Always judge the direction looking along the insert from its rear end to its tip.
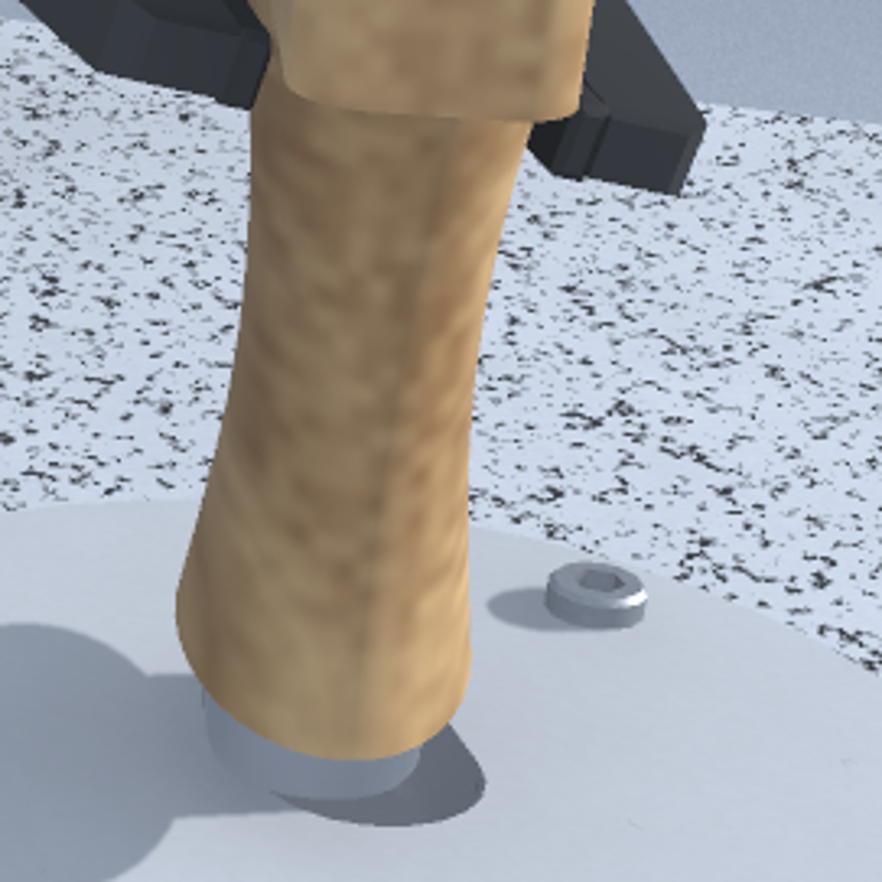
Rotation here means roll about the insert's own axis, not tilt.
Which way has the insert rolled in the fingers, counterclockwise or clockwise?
clockwise
